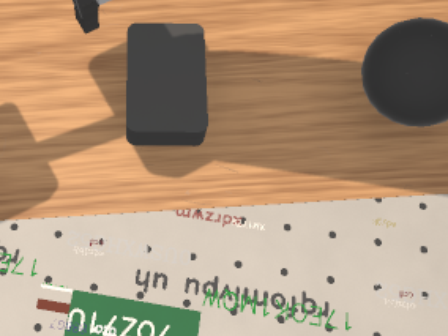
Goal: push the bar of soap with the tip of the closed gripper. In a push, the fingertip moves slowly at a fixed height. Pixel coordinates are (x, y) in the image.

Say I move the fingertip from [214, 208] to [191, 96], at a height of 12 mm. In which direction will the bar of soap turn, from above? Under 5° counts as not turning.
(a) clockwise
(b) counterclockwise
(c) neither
b
